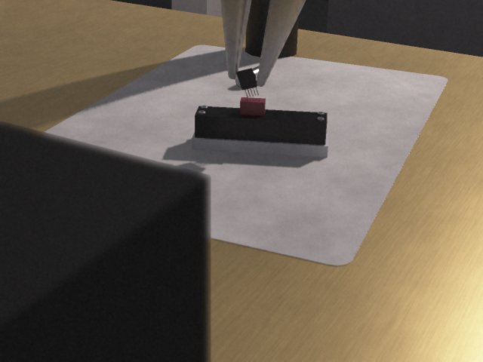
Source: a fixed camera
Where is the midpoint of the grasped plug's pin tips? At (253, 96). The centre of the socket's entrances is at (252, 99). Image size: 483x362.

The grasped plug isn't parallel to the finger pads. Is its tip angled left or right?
Right
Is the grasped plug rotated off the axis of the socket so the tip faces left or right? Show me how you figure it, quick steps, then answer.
Tip at (253, 96)
20 mm back along its center line: (245, 74)
If it were straight, that would be at (253, 73)
The difference has a component of 8.1 px left
At about 1.19 px/mm, that's 8.1 / 1.19 = 6.8 mm
Its top leans asin(6.8 / 20) = 20° that way, so its tip points right
Answer: Right
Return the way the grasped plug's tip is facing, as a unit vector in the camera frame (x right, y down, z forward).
[0.32, 0.87, 0.38]
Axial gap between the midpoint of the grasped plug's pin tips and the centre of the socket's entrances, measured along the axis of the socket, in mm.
3.4 mm
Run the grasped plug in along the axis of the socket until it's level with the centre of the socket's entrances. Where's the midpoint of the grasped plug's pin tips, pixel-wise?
(252, 99)
